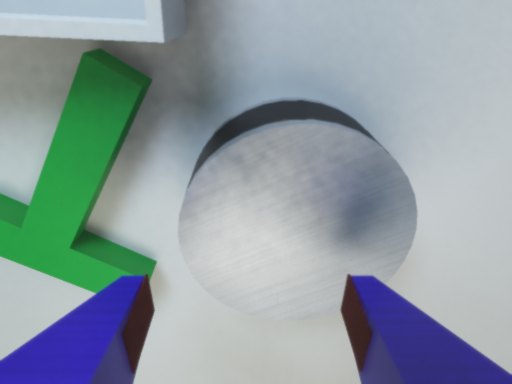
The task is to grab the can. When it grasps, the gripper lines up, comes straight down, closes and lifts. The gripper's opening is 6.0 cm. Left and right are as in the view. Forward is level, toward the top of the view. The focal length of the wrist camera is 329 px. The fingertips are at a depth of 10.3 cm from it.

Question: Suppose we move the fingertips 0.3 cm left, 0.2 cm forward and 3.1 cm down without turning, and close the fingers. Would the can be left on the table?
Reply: Yes.

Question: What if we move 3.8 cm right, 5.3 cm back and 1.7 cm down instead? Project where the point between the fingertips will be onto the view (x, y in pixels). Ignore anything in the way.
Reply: (337, 350)

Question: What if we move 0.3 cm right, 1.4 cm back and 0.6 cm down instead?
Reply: (256, 308)

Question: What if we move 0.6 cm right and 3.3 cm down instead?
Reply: (264, 229)

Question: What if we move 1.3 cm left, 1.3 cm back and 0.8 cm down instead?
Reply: (211, 304)

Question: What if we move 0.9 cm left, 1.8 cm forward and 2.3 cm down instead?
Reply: (221, 205)

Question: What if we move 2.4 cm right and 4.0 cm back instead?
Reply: (314, 369)

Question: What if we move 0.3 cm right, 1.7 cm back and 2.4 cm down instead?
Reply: (256, 278)
